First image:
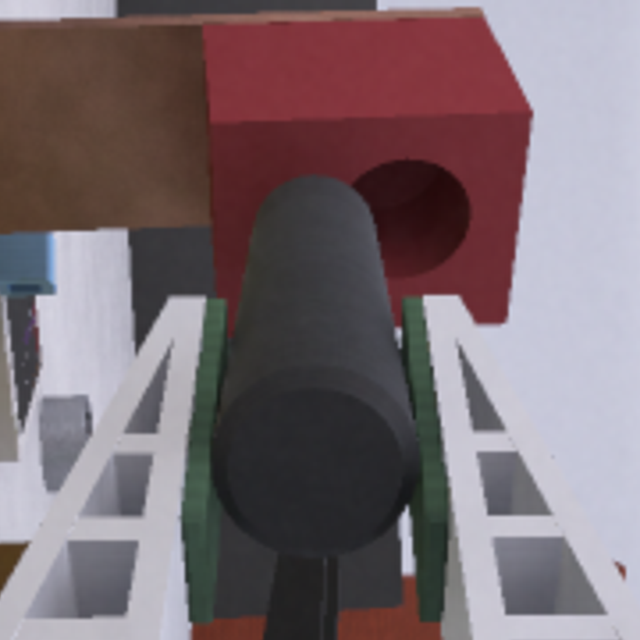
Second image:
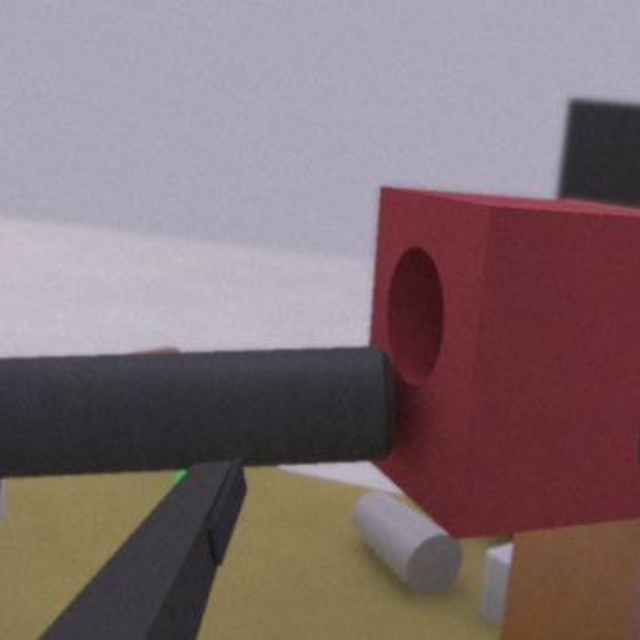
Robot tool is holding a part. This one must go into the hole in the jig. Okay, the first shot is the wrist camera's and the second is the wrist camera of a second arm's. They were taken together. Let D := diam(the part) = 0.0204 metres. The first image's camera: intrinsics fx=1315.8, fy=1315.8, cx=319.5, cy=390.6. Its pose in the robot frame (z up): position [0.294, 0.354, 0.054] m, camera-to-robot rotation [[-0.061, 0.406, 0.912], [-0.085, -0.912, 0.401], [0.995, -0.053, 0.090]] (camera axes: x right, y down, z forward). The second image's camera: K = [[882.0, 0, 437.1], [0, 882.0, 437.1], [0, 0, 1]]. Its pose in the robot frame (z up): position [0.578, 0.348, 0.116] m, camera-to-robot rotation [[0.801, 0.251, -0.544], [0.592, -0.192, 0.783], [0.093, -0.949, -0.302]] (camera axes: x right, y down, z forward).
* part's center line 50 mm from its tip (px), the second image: (97, 414)
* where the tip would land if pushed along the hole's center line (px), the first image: (312, 224)
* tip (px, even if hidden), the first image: (314, 233)
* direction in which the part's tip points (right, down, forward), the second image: [0.99, -0.04, 0.12]
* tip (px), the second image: (391, 403)
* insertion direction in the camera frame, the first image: [-0.10, -0.62, 0.78]

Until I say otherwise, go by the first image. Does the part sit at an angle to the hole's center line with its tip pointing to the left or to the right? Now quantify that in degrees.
right, 1°

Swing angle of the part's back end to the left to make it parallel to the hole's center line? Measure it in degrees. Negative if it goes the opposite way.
-1
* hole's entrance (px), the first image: (402, 220)
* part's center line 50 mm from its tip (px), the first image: (314, 319)
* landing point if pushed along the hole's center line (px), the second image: (406, 402)
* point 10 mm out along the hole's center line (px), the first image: (411, 252)

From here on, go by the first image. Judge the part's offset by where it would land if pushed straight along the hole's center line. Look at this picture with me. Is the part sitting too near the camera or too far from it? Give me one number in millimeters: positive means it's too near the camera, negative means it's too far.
+3.7 mm
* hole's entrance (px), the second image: (413, 316)
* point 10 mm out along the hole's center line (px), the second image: (359, 315)

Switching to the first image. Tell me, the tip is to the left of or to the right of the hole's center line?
left

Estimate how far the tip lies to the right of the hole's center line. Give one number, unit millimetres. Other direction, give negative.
-15.1

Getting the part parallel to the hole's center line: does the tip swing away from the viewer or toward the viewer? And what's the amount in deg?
toward, 19°

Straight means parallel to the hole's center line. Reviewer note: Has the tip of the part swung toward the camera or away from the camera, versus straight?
The tip has swung 19° away from the camera.

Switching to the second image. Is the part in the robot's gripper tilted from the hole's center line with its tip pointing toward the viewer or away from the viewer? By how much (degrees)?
toward, 19°

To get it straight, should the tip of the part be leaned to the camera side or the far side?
Lean it 19° to the far side.
